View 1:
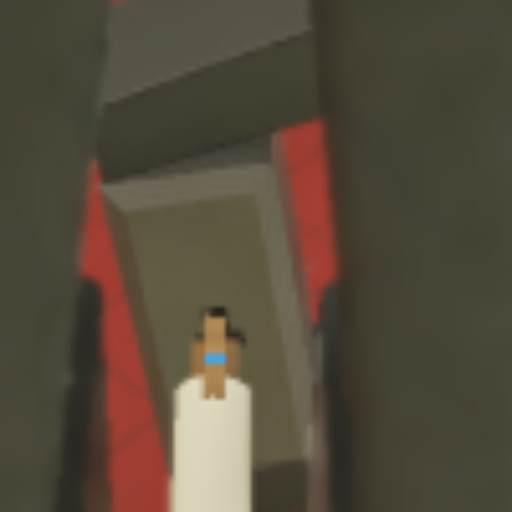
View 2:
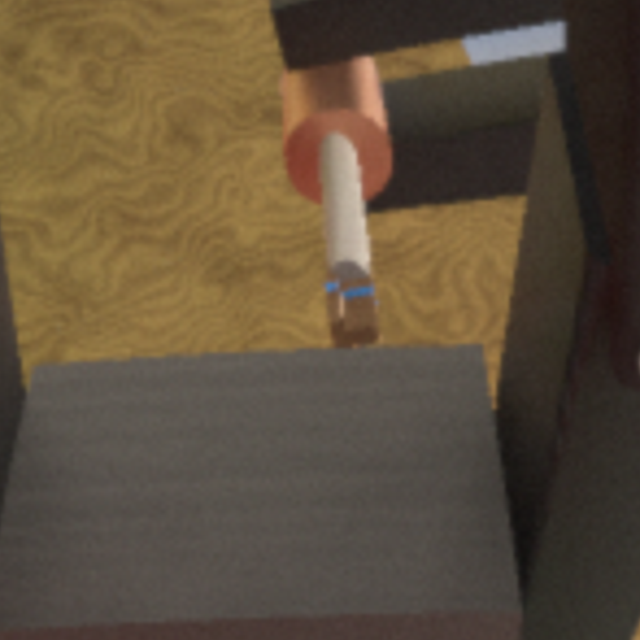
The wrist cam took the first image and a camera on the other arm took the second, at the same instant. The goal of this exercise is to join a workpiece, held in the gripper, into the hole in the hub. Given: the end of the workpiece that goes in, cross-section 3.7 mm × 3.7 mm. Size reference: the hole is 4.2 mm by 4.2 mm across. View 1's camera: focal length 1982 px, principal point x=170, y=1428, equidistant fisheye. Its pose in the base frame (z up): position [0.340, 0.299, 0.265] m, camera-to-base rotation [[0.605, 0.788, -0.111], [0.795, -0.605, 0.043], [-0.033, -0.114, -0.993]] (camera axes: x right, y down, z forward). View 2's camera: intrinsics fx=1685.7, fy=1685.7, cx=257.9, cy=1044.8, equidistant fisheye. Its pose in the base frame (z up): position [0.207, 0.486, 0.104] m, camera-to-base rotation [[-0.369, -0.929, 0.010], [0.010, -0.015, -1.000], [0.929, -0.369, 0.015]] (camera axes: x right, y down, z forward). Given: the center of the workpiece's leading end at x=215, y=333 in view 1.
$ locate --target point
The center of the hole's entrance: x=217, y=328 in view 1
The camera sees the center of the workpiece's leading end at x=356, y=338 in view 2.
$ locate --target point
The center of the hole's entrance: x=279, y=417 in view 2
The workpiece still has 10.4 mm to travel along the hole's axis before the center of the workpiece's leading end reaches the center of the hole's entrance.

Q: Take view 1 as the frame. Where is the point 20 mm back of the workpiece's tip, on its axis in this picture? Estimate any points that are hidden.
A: x=211, y=481

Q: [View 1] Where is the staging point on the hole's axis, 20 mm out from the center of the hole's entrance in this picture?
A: x=220, y=458

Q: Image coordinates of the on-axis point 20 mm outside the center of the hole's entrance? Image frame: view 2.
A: x=282, y=290

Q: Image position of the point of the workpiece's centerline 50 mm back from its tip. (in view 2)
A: x=333, y=114

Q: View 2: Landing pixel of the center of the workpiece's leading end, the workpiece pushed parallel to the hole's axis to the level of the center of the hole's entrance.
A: x=359, y=407

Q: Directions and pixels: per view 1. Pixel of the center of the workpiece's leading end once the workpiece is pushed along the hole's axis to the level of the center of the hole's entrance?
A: x=213, y=270

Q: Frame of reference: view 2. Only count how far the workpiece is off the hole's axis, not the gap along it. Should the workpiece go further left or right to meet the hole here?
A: left

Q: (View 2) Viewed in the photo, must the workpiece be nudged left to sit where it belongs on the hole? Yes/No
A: Yes

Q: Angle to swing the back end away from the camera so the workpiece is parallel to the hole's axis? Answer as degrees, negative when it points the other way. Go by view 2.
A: -2

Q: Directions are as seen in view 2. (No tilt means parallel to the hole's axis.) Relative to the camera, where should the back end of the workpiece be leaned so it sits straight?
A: Toward the camera

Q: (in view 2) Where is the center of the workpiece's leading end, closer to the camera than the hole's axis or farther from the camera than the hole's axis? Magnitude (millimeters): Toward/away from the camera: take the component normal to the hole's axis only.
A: Closer, 0.9 mm

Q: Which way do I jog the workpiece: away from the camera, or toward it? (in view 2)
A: away

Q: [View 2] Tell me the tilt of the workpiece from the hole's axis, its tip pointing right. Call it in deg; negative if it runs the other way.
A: 1

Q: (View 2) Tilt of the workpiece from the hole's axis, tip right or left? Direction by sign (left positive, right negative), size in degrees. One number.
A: -1
